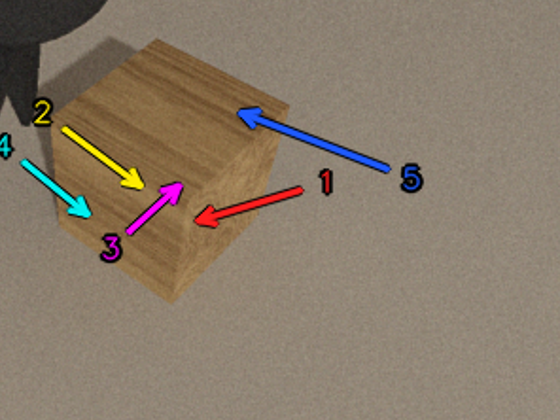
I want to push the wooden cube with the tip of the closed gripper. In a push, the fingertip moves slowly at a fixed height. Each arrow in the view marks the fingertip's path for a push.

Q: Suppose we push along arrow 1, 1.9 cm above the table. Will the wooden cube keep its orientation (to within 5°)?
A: No.
